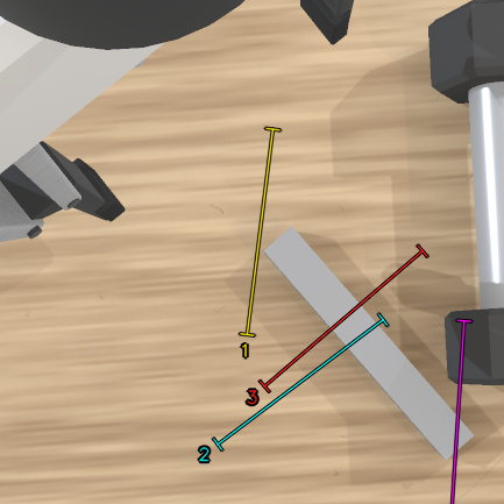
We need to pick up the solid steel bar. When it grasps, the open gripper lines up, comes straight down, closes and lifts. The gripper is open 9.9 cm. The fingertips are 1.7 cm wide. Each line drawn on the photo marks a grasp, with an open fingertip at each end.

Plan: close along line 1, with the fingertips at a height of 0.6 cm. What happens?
A finger catches its edge, and pushes it aside.
